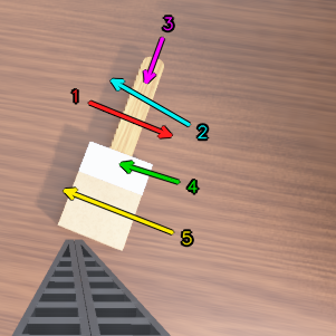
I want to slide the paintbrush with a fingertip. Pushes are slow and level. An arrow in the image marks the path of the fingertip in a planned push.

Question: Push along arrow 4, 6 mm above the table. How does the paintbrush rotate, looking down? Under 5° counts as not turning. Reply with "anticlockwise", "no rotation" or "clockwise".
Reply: no rotation

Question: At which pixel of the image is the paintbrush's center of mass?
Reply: [116, 163]

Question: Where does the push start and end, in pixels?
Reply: From [177, 181] to [122, 164]
